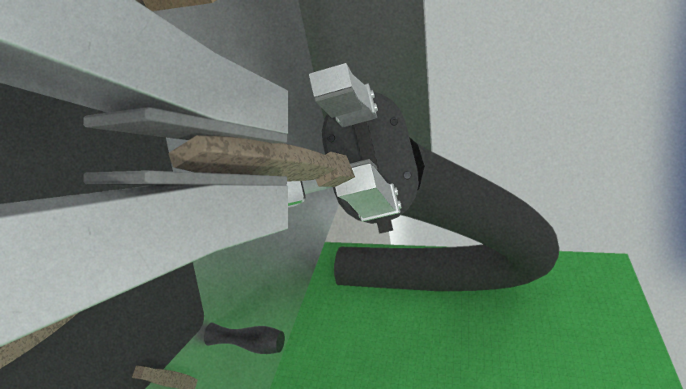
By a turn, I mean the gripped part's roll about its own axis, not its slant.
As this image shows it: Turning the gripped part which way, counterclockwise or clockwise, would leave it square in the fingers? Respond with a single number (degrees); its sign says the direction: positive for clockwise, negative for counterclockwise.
24
